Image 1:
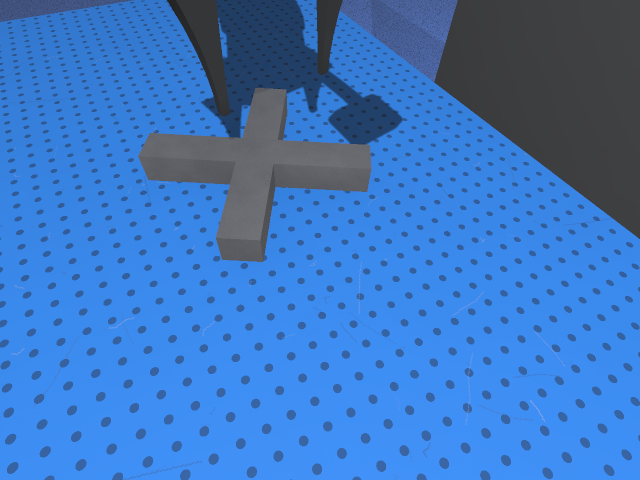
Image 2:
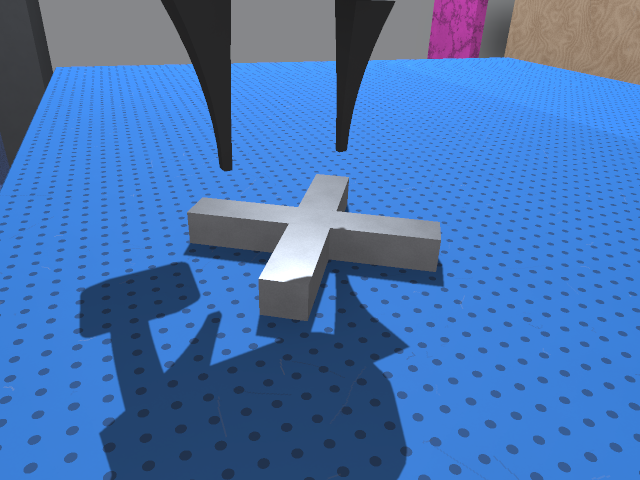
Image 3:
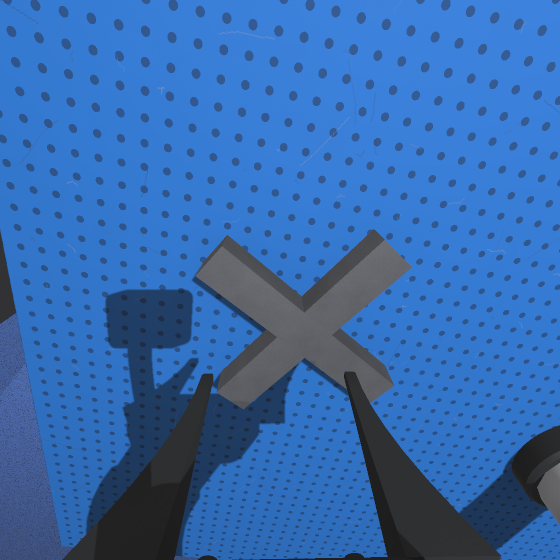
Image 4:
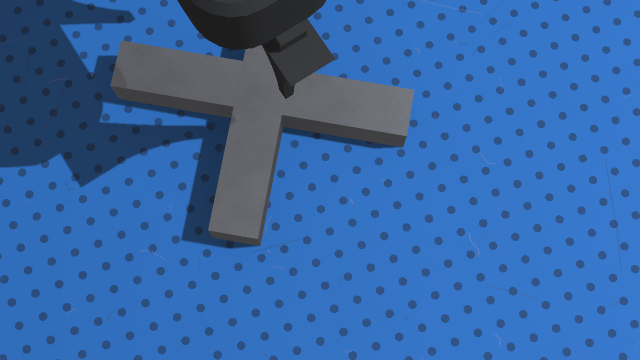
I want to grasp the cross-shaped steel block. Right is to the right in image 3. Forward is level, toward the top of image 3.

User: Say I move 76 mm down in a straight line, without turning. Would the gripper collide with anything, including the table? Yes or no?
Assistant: Yes
